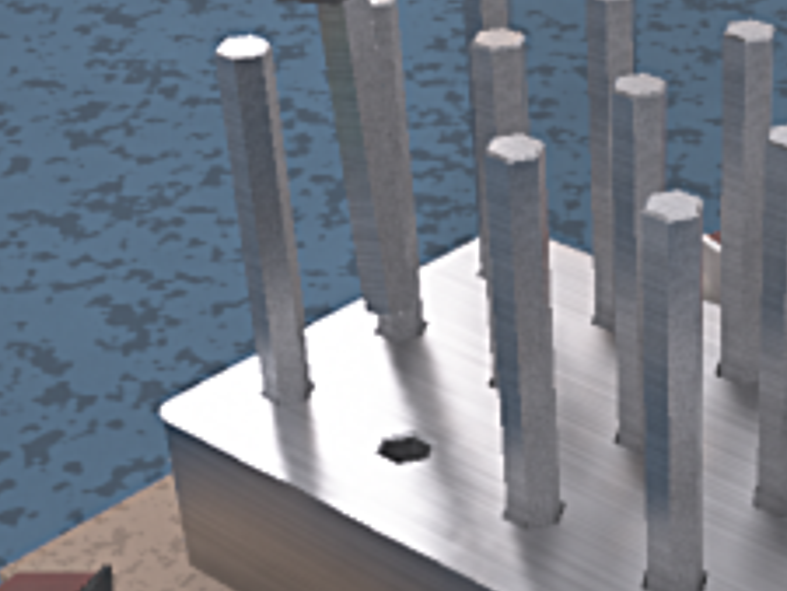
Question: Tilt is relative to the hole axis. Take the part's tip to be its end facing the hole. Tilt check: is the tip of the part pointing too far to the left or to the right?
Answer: right
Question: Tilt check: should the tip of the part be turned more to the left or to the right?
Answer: left
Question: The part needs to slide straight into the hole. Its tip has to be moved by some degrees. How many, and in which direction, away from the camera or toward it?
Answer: 4 degrees, away from the camera.
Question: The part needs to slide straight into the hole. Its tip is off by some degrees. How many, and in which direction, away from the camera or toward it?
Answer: 4 degrees, toward the camera.
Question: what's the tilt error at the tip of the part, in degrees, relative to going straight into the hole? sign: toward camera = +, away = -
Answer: +4°
